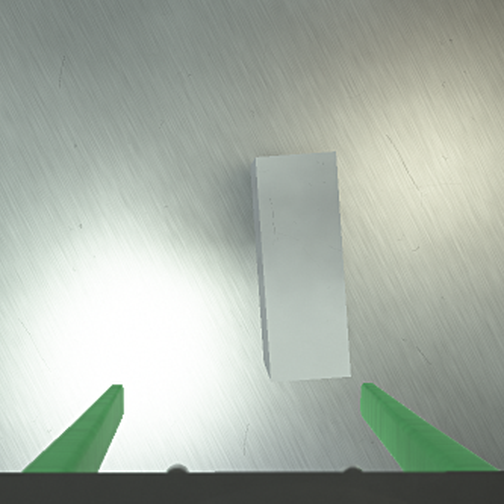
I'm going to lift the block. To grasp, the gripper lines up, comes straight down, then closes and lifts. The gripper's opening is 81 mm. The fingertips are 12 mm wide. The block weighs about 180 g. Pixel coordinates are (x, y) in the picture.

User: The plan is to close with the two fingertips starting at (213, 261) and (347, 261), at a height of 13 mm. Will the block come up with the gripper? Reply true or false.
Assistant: true
